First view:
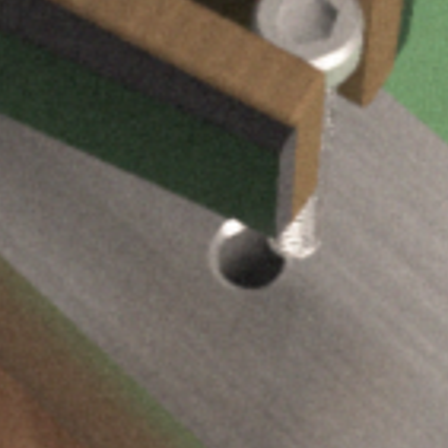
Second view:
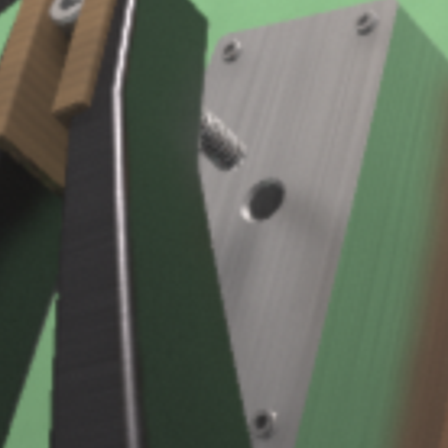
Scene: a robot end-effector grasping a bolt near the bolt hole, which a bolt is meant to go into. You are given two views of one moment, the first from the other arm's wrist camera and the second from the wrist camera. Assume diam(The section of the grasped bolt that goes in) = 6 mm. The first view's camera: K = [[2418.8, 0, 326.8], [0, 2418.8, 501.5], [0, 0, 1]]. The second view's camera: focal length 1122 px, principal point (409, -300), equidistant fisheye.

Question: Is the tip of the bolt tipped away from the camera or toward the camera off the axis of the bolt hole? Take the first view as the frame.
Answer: away

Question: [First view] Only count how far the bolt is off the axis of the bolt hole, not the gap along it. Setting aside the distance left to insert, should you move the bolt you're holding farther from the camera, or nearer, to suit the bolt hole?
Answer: Farther

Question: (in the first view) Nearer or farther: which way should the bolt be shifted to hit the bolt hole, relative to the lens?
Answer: Farther

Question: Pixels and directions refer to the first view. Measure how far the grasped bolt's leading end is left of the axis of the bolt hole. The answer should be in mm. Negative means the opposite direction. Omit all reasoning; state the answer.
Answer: -4.2

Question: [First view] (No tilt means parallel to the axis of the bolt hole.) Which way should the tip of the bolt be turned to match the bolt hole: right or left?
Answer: Right
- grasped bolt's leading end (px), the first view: (293, 232)
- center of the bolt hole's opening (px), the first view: (250, 255)
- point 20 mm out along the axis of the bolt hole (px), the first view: (246, 153)
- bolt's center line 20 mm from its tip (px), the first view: (299, 132)
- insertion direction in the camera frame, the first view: [-0.01, 0.38, 0.93]
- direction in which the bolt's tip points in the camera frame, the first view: [-0.04, 0.34, 0.94]
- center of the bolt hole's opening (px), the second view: (263, 200)
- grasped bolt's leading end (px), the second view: (232, 157)
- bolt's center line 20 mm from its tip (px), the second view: (154, 82)
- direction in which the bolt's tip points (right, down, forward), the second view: [0.49, 0.77, 0.40]
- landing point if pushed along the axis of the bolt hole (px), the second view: (259, 180)
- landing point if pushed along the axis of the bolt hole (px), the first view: (293, 267)
